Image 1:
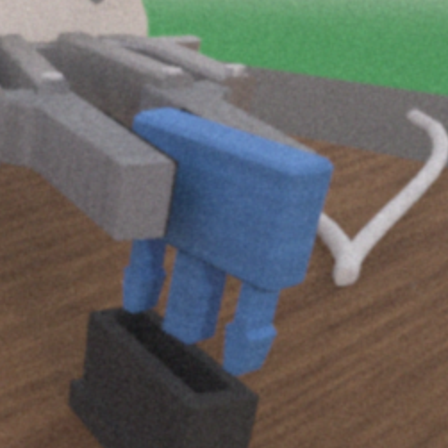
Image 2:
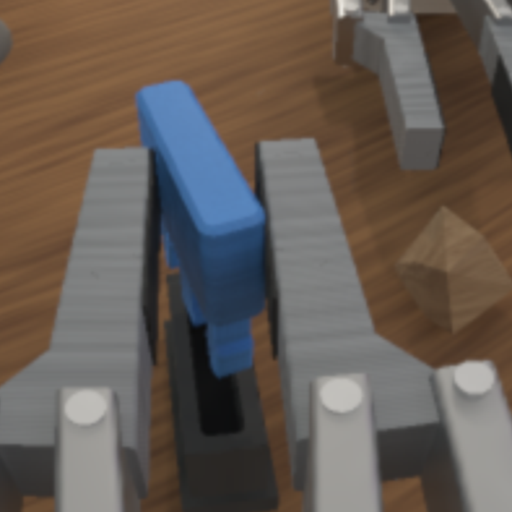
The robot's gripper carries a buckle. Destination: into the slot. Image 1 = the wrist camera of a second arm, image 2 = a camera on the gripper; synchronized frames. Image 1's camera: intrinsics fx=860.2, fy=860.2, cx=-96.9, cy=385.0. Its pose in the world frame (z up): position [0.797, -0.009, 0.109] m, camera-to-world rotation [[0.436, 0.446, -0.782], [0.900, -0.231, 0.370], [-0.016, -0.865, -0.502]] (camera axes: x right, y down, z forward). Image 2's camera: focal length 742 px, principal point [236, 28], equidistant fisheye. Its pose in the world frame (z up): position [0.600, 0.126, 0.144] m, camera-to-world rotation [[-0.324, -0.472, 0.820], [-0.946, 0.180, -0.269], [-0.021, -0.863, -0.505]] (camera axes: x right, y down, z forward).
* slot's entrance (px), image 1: [166, 348]
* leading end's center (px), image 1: [187, 335]
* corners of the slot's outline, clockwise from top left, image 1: [109, 314], [141, 310], [234, 389], [197, 394]
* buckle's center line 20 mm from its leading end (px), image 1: [206, 239]
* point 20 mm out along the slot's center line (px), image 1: [181, 257]
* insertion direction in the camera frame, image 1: [0.02, 0.86, 0.50]
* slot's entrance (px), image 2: [211, 352]
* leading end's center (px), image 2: [205, 309]
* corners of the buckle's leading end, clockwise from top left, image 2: [164, 257], [196, 249], [253, 366], [216, 377]
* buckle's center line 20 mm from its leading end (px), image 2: [199, 233]
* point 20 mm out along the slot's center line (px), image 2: [206, 285]
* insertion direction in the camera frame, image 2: [0.02, 0.86, 0.51]
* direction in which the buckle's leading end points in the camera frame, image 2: [0.03, 0.88, 0.48]
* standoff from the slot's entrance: 6.1 mm
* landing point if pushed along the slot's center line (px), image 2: [207, 328]
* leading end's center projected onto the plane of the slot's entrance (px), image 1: [183, 362]
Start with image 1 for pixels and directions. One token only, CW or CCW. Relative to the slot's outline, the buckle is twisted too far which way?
CCW
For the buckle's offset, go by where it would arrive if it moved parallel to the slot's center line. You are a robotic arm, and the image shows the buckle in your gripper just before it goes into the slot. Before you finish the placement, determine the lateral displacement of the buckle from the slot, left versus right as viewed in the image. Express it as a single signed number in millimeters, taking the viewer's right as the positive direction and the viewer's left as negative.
+3.5 mm
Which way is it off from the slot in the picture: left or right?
Right
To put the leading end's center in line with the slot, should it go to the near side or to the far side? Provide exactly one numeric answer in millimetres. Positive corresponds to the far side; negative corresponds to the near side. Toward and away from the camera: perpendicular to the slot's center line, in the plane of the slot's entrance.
4.8
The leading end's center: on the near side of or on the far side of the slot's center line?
near side
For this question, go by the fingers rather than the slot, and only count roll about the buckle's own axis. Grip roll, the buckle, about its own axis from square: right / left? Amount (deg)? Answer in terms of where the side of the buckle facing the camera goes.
17° right
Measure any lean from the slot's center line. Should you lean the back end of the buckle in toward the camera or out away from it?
away
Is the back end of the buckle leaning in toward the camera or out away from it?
toward
